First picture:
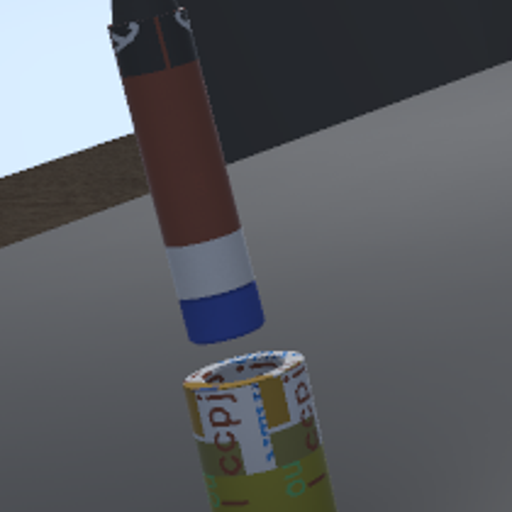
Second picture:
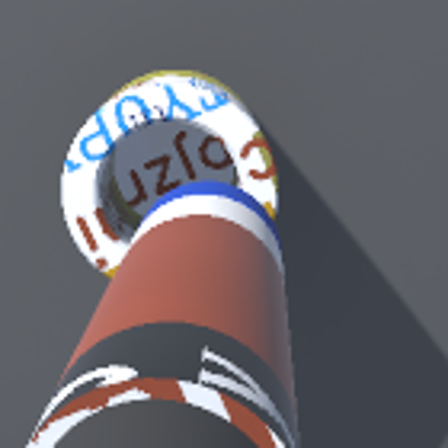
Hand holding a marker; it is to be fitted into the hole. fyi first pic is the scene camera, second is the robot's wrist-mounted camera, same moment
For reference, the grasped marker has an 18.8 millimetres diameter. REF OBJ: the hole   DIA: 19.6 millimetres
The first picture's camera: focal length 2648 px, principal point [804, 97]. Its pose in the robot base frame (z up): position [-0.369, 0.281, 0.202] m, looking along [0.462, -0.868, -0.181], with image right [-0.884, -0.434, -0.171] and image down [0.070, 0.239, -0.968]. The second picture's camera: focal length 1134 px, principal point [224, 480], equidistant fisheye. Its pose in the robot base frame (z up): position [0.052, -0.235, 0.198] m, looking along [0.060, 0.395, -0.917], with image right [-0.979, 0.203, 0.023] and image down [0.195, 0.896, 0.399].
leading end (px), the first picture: [228, 333]
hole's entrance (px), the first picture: [243, 369]
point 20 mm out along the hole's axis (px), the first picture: [226, 292]
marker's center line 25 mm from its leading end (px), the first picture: [202, 235]
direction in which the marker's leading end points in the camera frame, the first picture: [0.21, 0.97, 0.15]
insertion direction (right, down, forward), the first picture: [0.17, 0.97, 0.18]
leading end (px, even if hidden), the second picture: [208, 251]
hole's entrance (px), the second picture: [169, 192]
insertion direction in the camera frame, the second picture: [-0.02, -0.40, 0.92]
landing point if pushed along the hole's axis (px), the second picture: [207, 234]
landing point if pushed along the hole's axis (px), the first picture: [238, 378]
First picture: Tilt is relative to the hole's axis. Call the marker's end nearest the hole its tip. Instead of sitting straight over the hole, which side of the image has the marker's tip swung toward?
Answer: Right
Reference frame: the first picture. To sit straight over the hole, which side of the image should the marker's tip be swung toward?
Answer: Left
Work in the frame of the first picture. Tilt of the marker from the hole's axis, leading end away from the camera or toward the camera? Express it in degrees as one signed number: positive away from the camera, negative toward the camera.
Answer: -2
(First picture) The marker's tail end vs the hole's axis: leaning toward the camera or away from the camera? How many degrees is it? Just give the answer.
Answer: away, 2°
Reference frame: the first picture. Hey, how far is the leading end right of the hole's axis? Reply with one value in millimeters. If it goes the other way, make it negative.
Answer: -2
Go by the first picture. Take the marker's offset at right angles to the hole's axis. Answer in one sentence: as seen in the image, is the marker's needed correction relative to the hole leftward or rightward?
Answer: Its needed correction is rightward.
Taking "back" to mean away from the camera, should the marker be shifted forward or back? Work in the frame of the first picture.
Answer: back
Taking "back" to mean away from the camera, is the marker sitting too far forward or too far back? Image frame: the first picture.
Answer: too far forward
